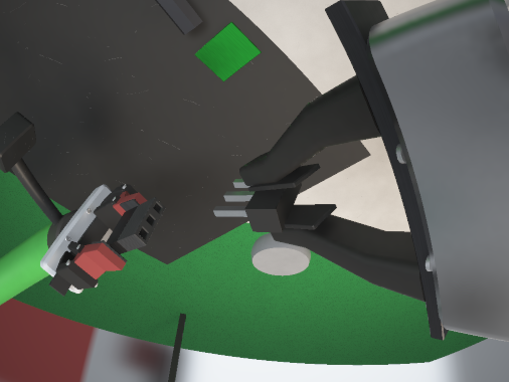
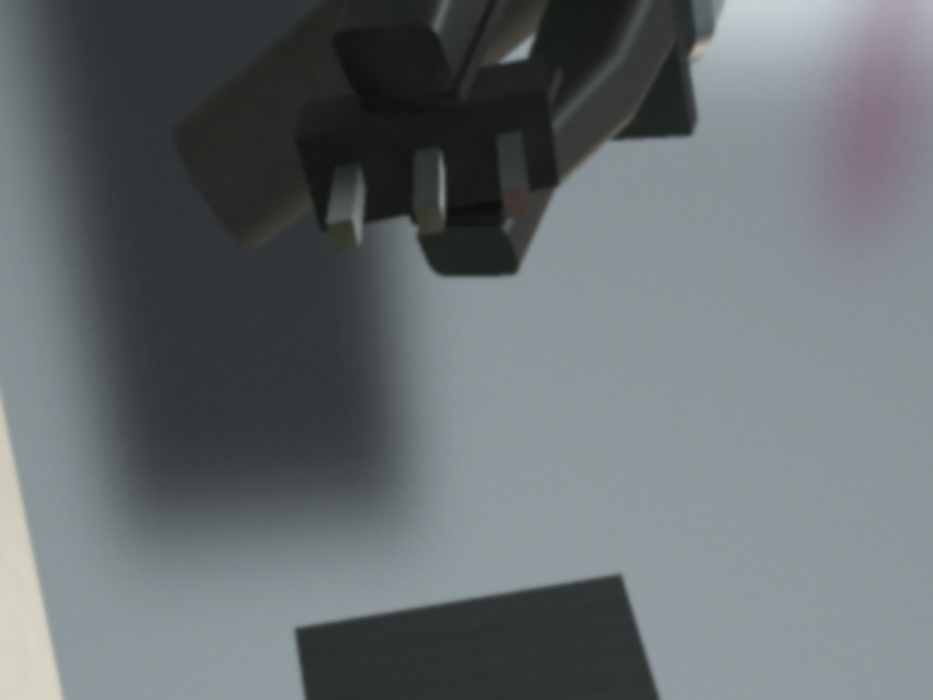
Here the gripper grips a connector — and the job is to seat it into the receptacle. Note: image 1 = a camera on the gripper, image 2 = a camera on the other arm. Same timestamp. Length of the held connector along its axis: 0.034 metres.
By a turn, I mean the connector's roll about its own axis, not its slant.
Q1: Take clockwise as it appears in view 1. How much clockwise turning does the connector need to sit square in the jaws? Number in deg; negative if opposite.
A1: 10
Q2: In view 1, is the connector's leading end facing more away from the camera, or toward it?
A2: away
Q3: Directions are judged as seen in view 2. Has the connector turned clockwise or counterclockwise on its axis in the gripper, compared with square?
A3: clockwise
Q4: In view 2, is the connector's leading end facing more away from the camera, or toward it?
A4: toward
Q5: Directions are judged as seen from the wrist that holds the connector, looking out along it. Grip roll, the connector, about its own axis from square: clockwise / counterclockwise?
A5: counterclockwise
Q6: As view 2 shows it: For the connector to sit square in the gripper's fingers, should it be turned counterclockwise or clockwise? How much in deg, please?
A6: counterclockwise, 10°
